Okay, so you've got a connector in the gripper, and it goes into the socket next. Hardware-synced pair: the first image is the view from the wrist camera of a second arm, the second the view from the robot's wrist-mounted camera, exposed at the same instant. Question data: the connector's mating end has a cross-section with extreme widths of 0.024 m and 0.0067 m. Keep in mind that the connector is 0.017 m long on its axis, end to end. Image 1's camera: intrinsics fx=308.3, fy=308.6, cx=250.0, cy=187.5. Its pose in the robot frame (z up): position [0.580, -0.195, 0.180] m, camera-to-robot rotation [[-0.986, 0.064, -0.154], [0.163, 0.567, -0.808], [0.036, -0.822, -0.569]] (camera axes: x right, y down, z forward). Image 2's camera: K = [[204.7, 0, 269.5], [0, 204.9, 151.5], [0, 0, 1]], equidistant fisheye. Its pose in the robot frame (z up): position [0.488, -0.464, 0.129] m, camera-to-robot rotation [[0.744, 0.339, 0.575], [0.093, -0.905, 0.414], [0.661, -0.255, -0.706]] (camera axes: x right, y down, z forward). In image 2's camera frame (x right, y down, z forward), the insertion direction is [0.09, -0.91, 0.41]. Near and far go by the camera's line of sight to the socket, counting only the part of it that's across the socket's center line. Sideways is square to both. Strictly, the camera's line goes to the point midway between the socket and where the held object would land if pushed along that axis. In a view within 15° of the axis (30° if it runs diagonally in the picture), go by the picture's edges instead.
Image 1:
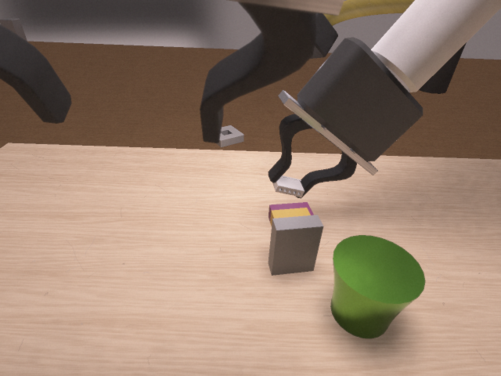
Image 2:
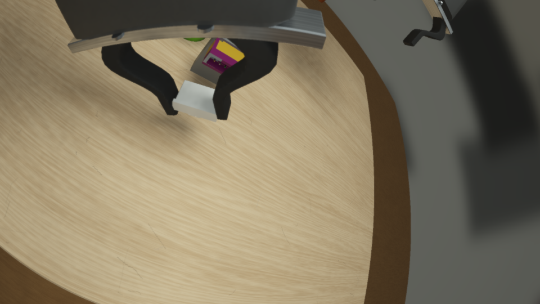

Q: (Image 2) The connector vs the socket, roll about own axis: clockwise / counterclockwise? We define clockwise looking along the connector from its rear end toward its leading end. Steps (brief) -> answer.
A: Across its leading end, its midline runs from (184, 83) to (222, 95)
Matched to the socket, that would run from (185, 79) to (220, 98)
So it's rolled about 17° counterclockwise
=> Counterclockwise

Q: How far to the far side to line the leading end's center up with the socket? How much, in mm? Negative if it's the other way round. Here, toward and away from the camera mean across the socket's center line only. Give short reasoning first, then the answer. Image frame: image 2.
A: Image 2: leading end at (203, 89), socket at (224, 68)
Image 1: leading end at (290, 191), socket at (287, 209)
Let g be the gap along the axis, d the offset away from image 2's camera, and s the offset to the right in image 2
s ≈ -8.0 mm
In image 2 it looks 14.6 mm out along the axis: 0.71 g + 0.7 d + 0.03 s = 14.6
In image 1 it looks 12.6 mm out along the axis: 0.67 g - 0.57 d + 0.47 s = 12.6
Solving: g = 22.8 mm, d = -1.9 mm
=> 1.9

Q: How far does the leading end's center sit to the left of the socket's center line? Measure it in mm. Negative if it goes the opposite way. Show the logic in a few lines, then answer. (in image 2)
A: Leading end at (203, 89), socket at (224, 68)
Gap along the axis ≈ 22.8 mm
Pushed straight in, it lands at (213, 63)
Its miss has a component of 12.2 px left
Scale that way ≈ 1.53 px/mm
Offset = 12.2 / 1.53 = 8.0 mm
=> 8.0

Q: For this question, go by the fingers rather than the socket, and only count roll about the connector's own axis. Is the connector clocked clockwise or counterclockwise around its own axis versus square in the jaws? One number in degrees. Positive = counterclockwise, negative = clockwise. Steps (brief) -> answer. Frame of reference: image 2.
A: Across its leading end, its midline runs from (184, 83) to (222, 95)
Square in the fingers, that would run from (184, 88) to (223, 90)
So it's rolled about 20° clockwise
=> -20
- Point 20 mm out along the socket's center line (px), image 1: (281, 193)
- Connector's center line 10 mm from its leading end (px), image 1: (287, 184)
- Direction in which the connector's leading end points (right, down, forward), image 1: [0.13, 0.59, -0.80]
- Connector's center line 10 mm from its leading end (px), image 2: (198, 102)
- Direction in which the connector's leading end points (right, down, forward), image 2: [0.10, -0.89, 0.45]
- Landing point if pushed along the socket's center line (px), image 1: (298, 209)
